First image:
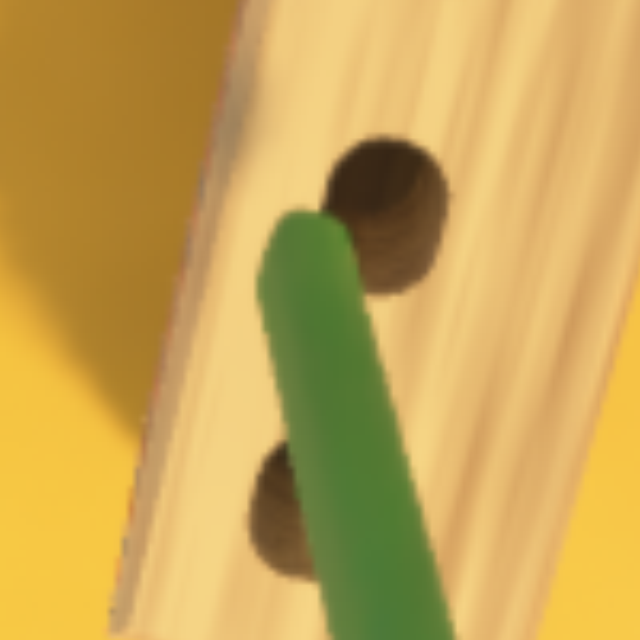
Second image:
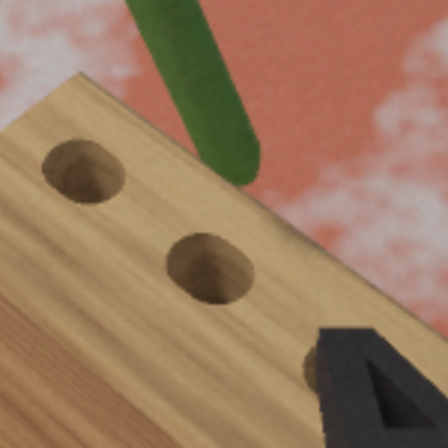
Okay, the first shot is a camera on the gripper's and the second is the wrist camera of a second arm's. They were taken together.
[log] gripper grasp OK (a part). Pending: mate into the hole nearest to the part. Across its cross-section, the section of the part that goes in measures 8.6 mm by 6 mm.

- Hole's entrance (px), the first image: (382, 217)
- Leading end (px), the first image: (296, 241)
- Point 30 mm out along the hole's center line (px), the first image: (396, 300)
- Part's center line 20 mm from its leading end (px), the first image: (330, 384)
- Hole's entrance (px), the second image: (209, 268)
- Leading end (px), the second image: (239, 172)
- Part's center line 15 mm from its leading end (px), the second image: (201, 89)
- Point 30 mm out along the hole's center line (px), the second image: (210, 111)
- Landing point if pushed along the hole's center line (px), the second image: (237, 234)
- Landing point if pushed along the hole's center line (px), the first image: (295, 209)

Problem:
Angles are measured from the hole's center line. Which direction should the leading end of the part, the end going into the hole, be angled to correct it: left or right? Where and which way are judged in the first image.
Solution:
right

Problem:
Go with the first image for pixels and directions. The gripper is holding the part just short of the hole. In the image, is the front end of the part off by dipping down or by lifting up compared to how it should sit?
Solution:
up

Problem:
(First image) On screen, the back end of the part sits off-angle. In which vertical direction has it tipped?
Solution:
Down

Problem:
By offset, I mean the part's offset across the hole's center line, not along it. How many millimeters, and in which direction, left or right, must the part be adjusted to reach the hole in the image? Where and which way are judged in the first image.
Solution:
6.4 mm, right

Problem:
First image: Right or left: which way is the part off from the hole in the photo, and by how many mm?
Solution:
Left, 6.4 mm

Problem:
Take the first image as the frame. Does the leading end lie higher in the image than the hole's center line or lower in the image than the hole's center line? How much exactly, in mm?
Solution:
0.7 mm higher
